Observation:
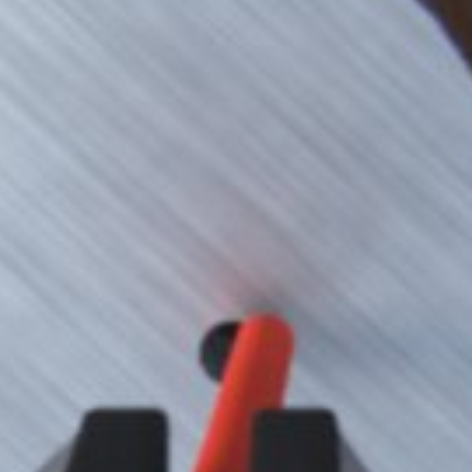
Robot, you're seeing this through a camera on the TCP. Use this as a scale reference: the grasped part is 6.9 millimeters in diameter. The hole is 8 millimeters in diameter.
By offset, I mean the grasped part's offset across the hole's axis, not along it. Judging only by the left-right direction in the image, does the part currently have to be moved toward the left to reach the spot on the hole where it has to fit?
Yes
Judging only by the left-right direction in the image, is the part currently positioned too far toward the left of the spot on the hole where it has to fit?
No
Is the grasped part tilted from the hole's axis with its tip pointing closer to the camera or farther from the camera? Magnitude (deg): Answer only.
farther, 1°
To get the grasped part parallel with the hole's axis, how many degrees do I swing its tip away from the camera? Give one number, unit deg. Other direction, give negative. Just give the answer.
-1
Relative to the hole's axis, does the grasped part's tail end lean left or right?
left
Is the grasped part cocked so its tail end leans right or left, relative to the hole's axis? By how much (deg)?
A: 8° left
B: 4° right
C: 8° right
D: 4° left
D
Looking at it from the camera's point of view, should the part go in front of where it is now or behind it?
behind
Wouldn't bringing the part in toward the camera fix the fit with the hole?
No
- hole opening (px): (231, 353)
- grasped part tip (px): (265, 343)
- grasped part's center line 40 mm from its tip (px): (232, 466)
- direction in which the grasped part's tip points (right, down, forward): [0.06, 0.02, 1.00]
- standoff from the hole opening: 3.4 mm
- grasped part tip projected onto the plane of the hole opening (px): (266, 334)
